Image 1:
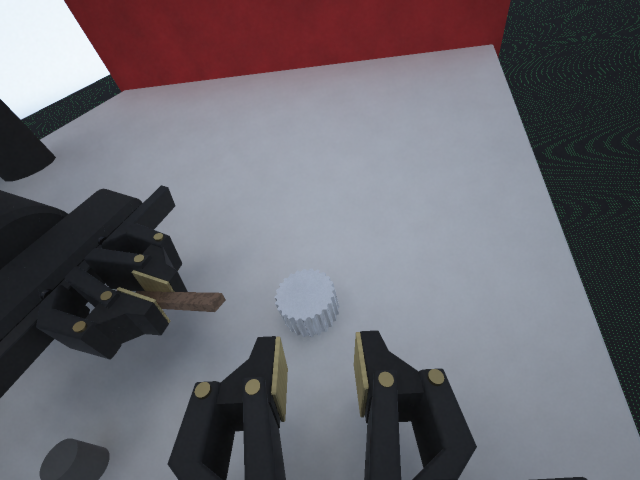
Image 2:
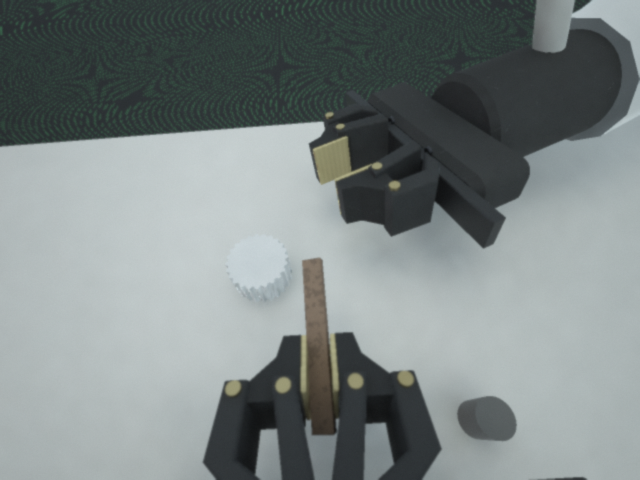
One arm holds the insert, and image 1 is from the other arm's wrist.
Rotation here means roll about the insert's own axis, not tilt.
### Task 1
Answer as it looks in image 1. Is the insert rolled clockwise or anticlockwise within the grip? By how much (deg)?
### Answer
clockwise, 14.9 degrees
